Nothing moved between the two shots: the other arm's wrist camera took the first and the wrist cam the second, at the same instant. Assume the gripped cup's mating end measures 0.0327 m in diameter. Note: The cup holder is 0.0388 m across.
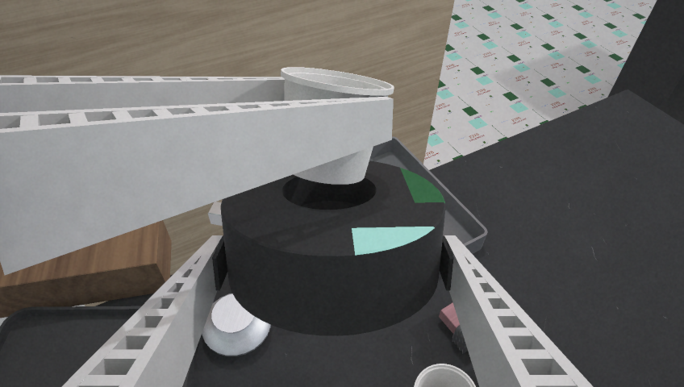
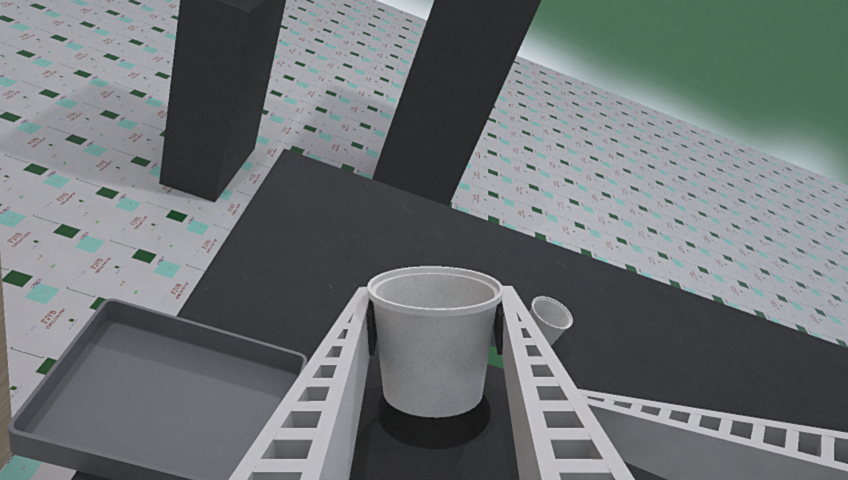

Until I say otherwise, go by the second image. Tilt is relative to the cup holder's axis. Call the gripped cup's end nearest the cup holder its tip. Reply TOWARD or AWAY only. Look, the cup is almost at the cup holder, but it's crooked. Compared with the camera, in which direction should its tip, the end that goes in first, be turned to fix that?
AWAY
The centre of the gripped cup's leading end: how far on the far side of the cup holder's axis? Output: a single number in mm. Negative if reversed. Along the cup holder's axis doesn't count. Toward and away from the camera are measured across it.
-2
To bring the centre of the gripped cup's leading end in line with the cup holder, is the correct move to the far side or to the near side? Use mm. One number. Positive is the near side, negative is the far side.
-2
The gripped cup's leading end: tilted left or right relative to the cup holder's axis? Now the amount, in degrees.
1° left
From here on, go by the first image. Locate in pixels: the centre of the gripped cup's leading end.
(324, 169)
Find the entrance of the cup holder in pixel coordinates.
(329, 188)
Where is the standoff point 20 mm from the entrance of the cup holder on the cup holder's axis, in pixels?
(328, 142)
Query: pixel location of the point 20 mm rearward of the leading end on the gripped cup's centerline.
(331, 121)
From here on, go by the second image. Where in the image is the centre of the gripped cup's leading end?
(432, 391)
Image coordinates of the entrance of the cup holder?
(433, 408)
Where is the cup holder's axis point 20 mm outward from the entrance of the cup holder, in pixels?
(433, 359)
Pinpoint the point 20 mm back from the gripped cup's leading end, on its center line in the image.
(434, 335)
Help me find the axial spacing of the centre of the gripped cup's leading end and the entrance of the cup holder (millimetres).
9
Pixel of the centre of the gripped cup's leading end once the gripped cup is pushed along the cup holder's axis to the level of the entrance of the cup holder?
(432, 412)
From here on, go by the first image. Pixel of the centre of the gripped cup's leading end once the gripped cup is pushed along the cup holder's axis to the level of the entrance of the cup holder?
(324, 189)
